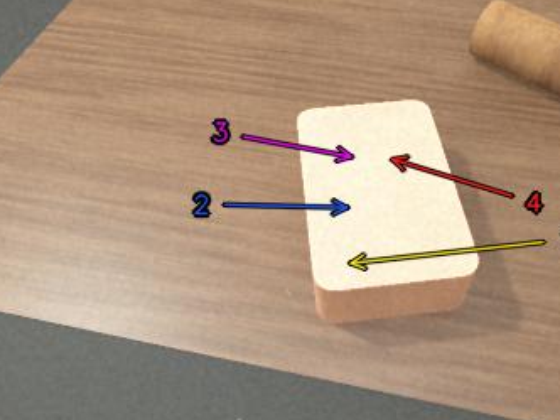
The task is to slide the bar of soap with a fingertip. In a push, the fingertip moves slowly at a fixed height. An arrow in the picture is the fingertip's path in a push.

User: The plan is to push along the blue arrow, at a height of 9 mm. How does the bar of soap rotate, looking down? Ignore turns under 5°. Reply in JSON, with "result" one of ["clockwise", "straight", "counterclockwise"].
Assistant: {"result": "straight"}
